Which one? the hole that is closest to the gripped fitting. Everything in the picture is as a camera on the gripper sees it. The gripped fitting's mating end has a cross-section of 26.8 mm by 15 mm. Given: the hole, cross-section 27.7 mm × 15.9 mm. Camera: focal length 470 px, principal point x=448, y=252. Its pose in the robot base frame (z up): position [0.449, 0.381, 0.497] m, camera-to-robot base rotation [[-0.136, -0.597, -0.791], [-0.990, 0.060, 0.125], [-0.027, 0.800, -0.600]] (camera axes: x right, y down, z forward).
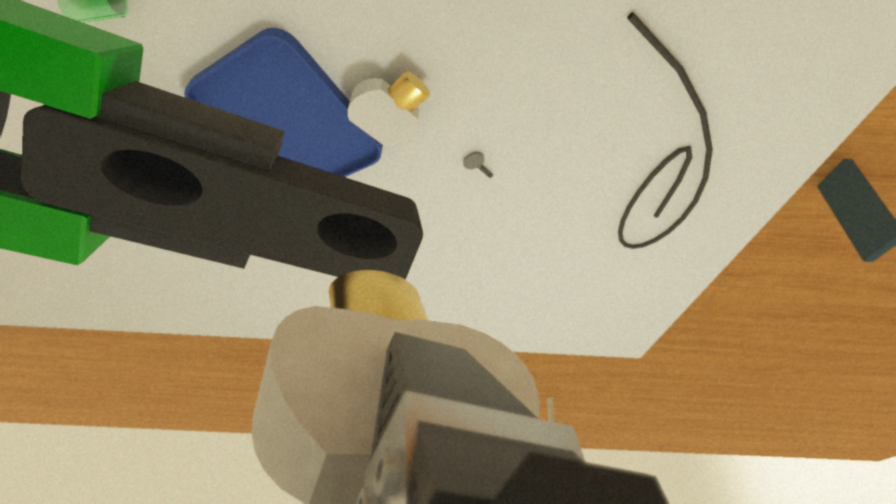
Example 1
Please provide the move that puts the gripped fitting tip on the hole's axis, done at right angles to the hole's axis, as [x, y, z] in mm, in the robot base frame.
[4.3, 4.3, -0.8]
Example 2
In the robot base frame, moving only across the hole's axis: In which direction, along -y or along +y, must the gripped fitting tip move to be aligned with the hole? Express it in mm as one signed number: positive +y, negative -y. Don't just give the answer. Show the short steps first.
Move right ≈ -5.1 mm, along [-0.27, -0.95, -0.13]
Move to the far side ≈ -3.3 mm, along [-0.88, 0.19, 0.43]
y: -5.1 × -0.95 + -3.3 × 0.19 = 4.2 mm
So: 4.2
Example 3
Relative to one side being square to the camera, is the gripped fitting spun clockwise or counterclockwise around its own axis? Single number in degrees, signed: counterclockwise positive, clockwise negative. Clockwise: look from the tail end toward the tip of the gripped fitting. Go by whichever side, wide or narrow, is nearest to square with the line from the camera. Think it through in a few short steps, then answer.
Across its tip, its midline runs from x=331, y=285 to x=414, y=297
Square to the camera, that would run from x=331, y=302 to x=416, y=280
So it's rolled about 28° clockwise
So: -28
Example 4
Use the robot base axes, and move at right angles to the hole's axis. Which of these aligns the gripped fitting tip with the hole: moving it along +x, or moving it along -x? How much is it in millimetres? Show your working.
Move right ≈ -5.1 mm, along [-0.27, -0.95, -0.13]
Move to the far side ≈ -3.3 mm, along [-0.88, 0.19, 0.43]
x: -5.1 × -0.27 + -3.3 × -0.88 = 4.3 mm
So: +x, 4.3 mm
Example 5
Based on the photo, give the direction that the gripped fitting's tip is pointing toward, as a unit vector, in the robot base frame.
[-0.33, 0.34, -0.88]
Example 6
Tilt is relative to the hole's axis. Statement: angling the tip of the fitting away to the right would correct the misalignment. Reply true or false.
true
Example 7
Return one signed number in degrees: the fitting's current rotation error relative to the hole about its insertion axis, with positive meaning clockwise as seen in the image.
-2
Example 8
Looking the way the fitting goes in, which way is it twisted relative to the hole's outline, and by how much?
Counterclockwise, 2°
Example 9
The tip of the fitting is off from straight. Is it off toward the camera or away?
toward
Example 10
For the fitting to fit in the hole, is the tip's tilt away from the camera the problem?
No
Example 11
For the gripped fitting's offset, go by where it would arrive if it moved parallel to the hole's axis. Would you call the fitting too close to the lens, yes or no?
No
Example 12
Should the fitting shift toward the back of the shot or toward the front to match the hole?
Toward the front
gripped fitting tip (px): x=374, y=291
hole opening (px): x=357, y=236
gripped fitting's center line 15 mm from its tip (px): x=382, y=323
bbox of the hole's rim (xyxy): [316, 213, 397, 259]
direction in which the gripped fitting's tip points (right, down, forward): [-0.27, -0.48, 0.83]
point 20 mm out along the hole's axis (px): x=357, y=265
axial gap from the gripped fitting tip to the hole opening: 29.6 mm
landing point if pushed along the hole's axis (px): x=373, y=245
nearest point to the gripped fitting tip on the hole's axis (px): x=356, y=282
